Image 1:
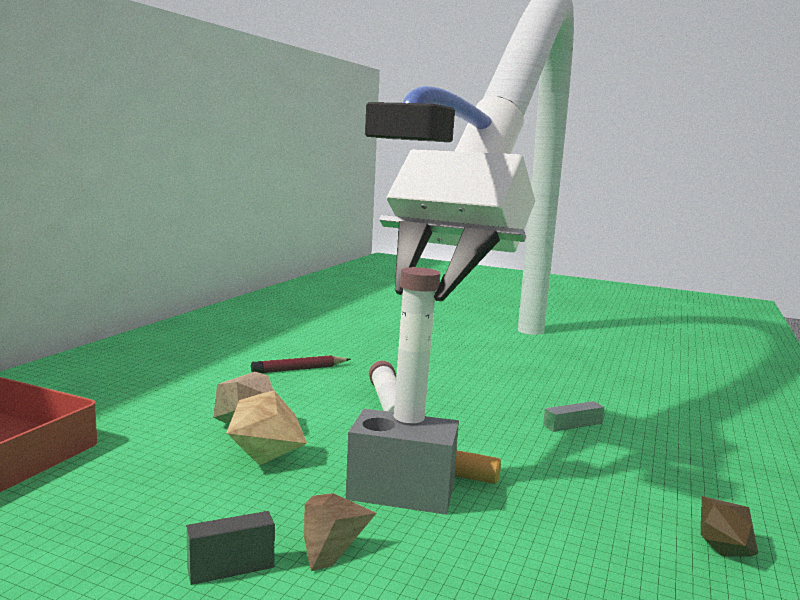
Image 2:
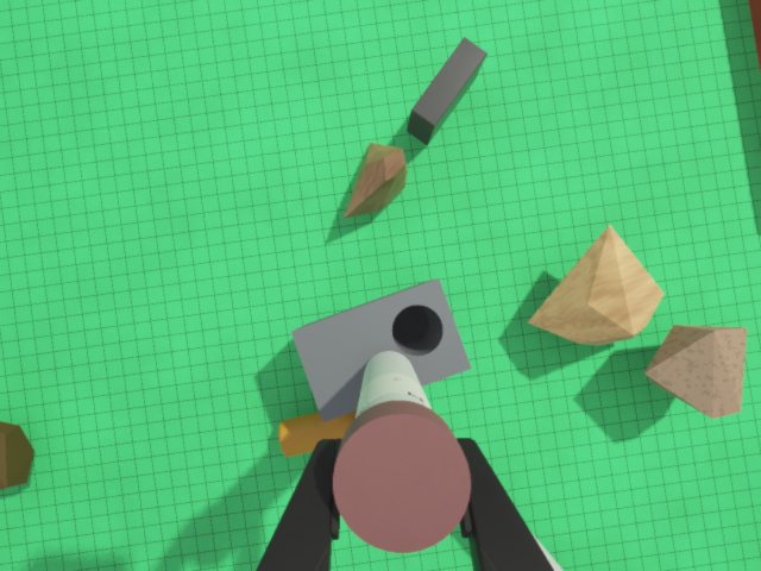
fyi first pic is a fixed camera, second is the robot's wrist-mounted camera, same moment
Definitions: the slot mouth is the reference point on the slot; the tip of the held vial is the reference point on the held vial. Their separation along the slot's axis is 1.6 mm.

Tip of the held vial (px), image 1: x=409, y=417
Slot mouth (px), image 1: x=378, y=424
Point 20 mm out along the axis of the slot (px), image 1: x=380, y=401
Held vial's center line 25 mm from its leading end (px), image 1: x=411, y=389
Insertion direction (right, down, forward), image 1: [-0.05, 0.97, 0.24]
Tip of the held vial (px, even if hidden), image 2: x=389, y=375
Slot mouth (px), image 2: x=417, y=330
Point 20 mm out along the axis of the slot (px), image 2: x=422, y=334
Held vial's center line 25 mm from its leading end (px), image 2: x=390, y=386
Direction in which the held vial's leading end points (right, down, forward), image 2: [0.02, 0.02, 1.00]
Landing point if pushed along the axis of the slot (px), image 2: x=389, y=375
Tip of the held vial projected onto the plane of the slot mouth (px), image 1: x=409, y=419

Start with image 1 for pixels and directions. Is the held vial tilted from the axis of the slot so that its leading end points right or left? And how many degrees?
1° left

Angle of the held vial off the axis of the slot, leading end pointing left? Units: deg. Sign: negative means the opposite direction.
+1

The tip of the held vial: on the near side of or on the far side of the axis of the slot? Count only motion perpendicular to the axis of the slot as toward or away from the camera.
Far side
